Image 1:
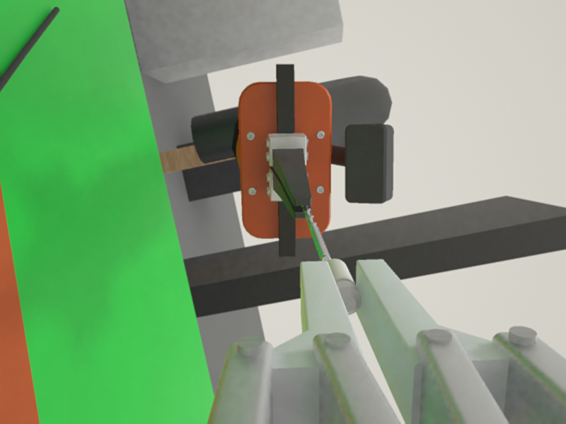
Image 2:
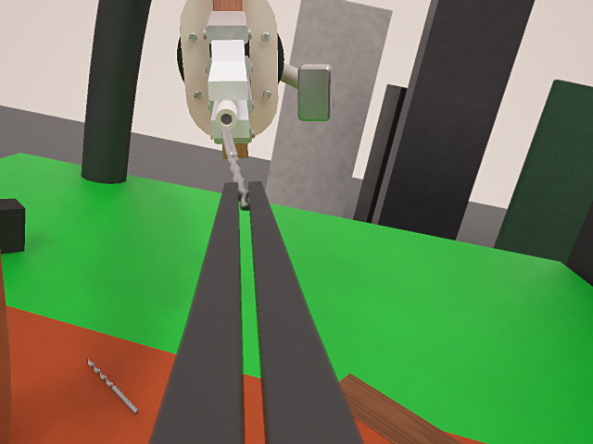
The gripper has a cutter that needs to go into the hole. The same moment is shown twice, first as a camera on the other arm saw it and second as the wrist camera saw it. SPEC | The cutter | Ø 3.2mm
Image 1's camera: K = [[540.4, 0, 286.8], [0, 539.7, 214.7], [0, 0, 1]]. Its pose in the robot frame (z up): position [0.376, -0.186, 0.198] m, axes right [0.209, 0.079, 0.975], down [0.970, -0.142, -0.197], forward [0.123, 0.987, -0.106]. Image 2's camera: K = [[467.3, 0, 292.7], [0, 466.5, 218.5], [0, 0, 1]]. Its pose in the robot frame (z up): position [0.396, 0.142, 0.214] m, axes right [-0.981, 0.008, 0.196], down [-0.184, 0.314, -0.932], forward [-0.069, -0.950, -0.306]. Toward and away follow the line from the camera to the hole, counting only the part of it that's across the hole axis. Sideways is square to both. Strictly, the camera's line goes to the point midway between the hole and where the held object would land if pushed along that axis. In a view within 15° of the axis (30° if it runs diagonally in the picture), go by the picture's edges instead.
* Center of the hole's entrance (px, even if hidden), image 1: (334, 271)

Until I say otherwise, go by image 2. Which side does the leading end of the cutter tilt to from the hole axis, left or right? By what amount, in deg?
Left, 6 deg

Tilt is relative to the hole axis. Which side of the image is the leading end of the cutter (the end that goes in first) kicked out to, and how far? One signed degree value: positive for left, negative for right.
6°
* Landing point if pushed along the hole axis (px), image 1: (330, 272)
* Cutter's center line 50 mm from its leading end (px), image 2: (242, 189)
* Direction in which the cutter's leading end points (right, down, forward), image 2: [-0.21, -0.46, 0.86]

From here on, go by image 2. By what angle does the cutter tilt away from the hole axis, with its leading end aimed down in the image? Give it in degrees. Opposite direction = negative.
-2

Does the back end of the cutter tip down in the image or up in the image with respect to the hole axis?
Down

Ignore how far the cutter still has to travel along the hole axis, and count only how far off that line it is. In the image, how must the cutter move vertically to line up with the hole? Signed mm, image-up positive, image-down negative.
+1.0 mm
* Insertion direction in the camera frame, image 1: [0.06, 0.24, -0.97]
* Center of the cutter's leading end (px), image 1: (325, 260)
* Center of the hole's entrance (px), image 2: (226, 119)
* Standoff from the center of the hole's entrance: 11.3 mm
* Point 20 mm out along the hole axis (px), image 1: (325, 250)
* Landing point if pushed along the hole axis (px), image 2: (225, 122)
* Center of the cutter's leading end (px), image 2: (225, 130)
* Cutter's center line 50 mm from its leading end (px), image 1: (306, 208)
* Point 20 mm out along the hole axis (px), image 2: (225, 134)
